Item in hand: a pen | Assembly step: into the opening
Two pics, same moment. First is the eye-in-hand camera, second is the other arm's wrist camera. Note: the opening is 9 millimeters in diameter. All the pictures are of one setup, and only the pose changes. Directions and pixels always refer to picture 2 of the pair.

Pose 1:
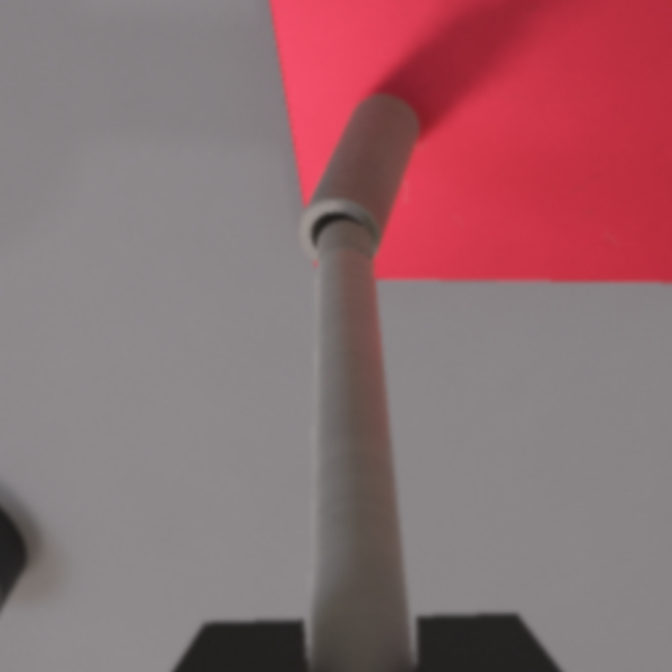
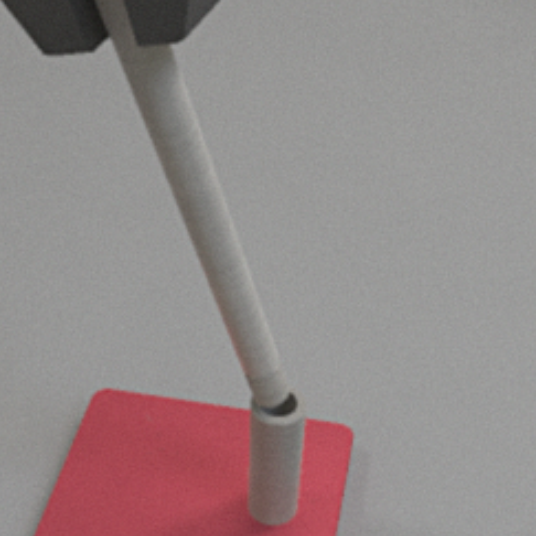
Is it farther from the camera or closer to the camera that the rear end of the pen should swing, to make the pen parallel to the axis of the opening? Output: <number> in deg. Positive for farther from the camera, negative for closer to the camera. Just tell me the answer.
6.2
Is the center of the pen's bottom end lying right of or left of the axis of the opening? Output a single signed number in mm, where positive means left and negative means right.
1.5
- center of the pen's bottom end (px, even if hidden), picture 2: [272, 395]
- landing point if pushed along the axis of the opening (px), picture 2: [271, 402]

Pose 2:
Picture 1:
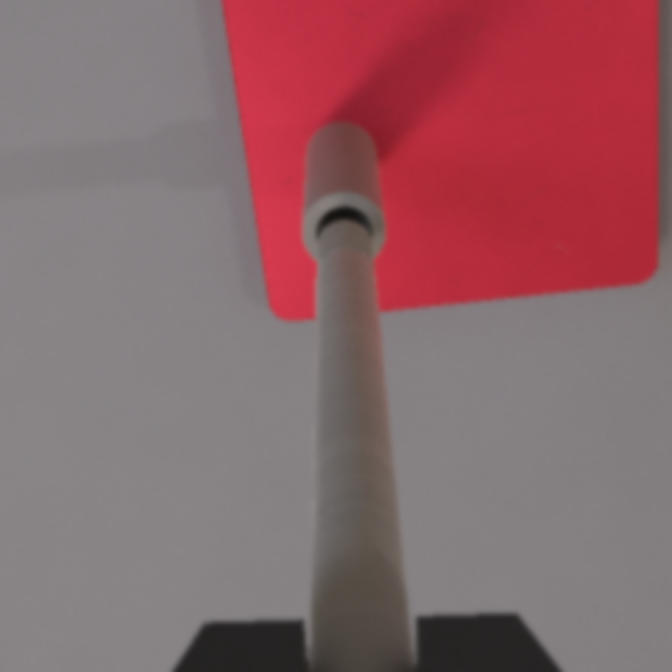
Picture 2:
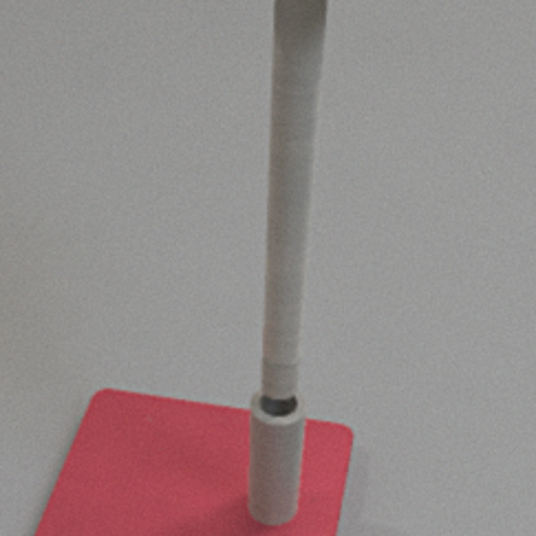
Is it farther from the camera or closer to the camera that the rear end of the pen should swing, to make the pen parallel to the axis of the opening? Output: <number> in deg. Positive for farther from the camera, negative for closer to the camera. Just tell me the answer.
0.0
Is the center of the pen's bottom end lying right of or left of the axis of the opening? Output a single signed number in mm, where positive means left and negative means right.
0.0
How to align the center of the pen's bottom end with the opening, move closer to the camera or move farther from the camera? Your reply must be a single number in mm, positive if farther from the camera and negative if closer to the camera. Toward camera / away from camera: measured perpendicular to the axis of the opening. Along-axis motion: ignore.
0.0
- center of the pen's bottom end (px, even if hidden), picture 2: [279, 389]
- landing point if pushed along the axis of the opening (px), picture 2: [278, 403]

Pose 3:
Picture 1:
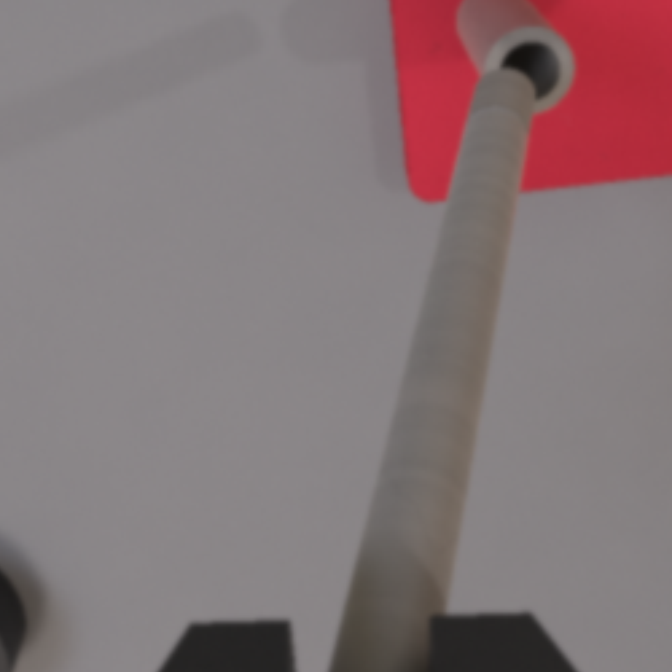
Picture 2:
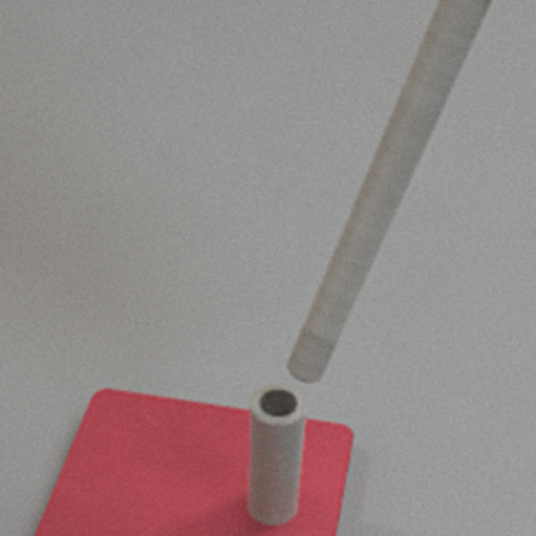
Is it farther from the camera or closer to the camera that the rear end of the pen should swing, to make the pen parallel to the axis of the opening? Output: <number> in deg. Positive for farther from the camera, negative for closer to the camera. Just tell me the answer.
-13.3
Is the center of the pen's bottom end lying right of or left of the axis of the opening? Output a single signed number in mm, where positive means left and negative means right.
-5.0
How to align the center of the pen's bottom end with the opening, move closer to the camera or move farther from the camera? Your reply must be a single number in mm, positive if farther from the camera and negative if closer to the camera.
1.2
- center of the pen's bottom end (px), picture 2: [302, 374]
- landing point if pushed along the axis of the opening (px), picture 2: [299, 407]

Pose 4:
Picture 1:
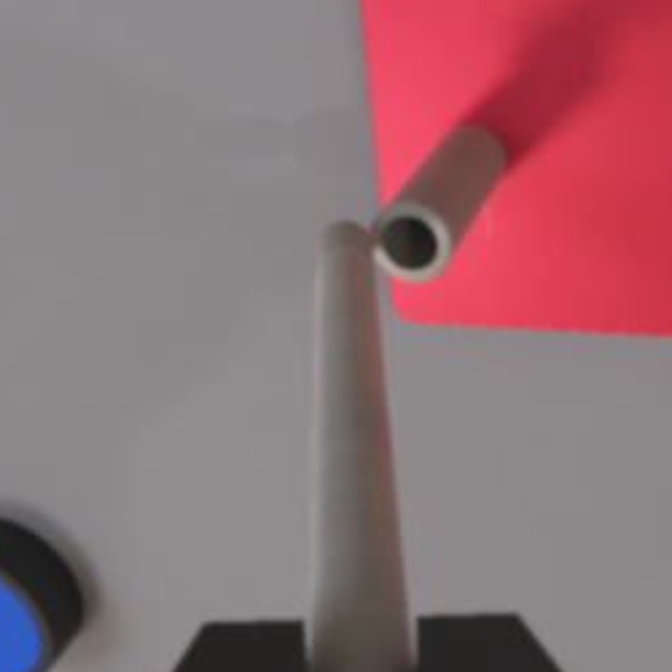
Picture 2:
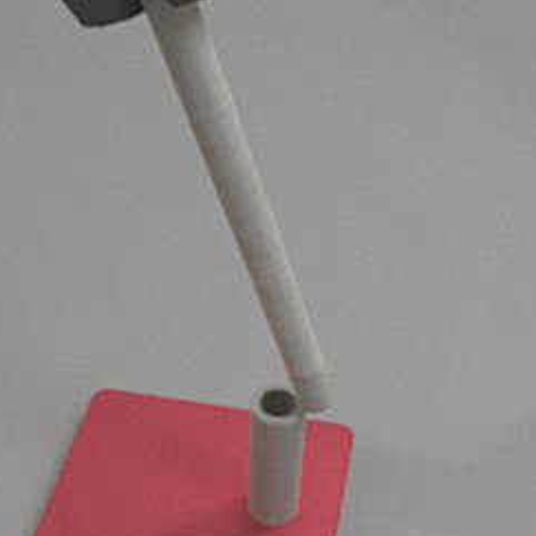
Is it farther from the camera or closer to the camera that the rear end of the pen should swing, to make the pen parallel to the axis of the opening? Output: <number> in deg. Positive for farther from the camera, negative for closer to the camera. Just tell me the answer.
-3.0
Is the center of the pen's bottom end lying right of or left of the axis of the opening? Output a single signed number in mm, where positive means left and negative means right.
-9.3
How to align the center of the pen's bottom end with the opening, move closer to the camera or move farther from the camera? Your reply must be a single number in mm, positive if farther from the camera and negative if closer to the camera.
1.8
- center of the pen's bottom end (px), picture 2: [319, 403]
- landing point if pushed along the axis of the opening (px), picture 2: [318, 411]

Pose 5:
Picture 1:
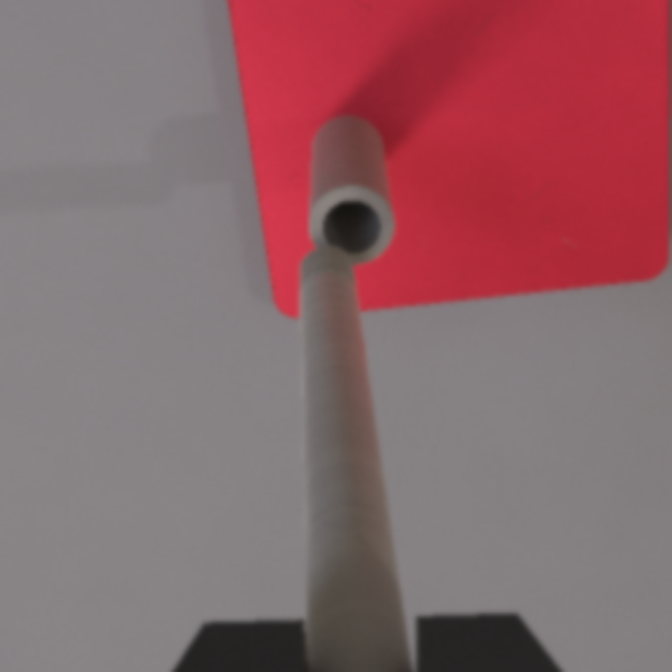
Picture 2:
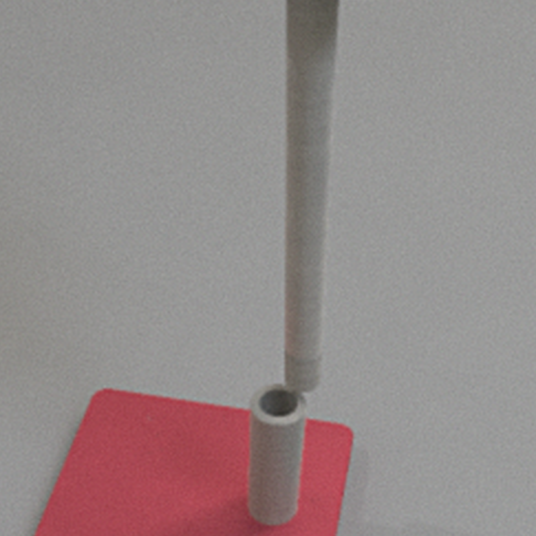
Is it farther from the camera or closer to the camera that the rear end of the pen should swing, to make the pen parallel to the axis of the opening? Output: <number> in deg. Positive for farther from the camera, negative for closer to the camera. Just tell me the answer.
2.2
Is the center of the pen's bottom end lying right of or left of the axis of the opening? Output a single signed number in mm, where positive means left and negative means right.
-5.2
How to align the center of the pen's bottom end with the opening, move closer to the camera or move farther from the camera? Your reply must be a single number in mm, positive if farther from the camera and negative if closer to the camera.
-4.9
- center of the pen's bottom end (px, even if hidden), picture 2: [302, 382]
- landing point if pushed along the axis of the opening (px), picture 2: [301, 389]

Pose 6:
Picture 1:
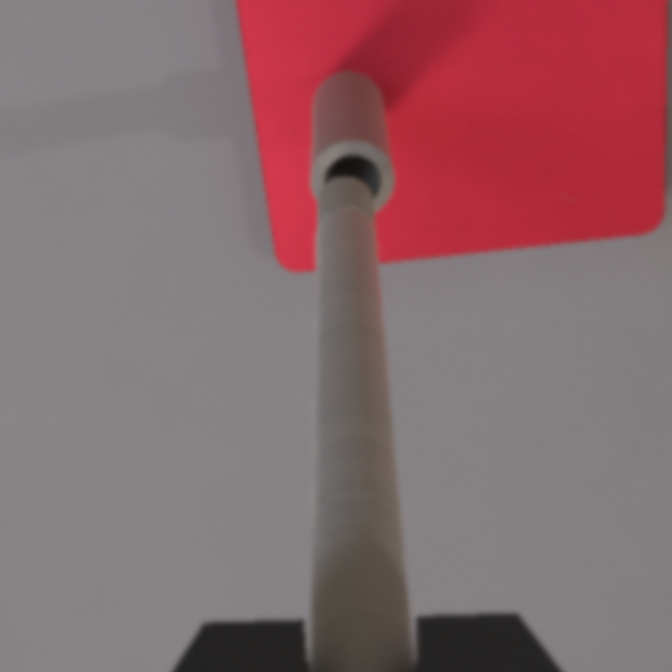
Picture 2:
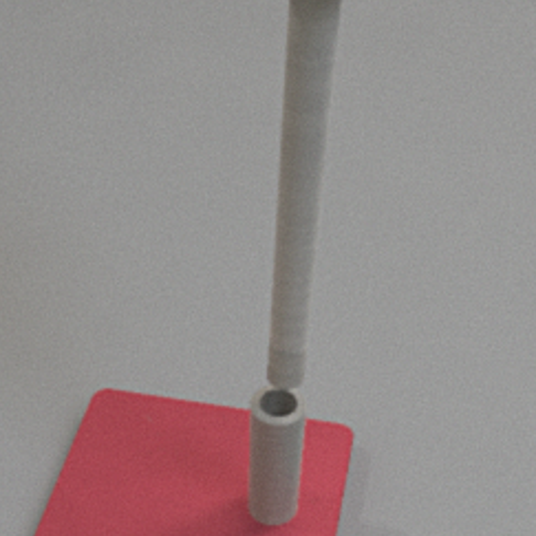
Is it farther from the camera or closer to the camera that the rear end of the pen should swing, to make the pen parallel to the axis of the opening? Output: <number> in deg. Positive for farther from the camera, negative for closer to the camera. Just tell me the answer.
-2.4
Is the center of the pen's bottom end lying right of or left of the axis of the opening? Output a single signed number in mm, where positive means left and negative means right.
-1.2
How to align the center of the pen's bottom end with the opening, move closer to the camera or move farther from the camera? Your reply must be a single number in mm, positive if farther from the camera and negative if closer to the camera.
0.5
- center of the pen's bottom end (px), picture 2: [285, 380]
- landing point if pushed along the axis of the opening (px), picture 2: [283, 404]
